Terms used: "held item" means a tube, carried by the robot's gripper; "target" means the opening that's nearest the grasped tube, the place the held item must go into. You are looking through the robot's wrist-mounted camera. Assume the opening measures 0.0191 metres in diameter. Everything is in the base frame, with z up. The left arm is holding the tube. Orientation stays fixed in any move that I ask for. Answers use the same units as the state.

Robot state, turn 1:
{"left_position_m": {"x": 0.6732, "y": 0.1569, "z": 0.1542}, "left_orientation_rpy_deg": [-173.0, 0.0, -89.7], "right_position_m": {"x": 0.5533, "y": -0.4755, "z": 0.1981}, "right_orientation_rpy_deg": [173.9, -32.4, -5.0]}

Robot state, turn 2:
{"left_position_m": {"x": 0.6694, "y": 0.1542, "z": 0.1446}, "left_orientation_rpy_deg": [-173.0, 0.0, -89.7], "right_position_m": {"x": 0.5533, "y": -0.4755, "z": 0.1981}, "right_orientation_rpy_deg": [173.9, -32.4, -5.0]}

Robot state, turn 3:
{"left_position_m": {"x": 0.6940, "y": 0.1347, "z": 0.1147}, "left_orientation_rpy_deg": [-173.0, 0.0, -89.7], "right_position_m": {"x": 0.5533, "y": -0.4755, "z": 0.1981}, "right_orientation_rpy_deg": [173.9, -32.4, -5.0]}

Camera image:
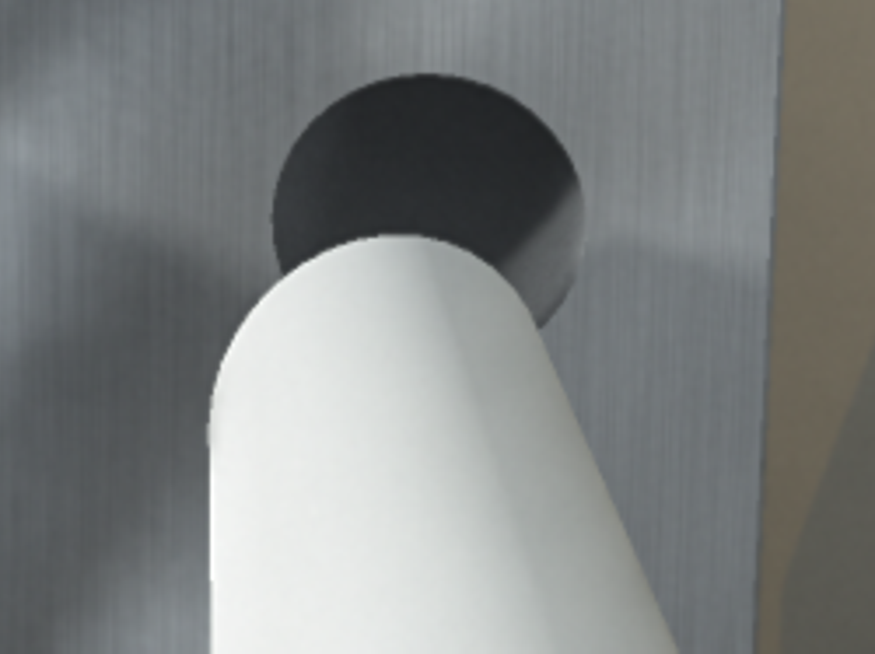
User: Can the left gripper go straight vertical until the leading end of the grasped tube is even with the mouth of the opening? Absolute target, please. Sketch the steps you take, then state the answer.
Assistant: Now at {"x": 0.6940, "y": 0.1347, "z": 0.1147}
Move by {"x": 0.0000, "y": 0.0000, "z": -0.0106}
x: 0.6940 + 0.0000 = 0.6940
y: 0.1347 + 0.0000 = 0.1347
z: 0.1147 - 0.0106 = 0.1041
So: {"x": 0.6940, "y": 0.1347, "z": 0.1041}

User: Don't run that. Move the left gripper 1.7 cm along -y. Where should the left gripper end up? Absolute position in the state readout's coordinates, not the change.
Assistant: {"x": 0.6940, "y": 0.1177, "z": 0.1147}
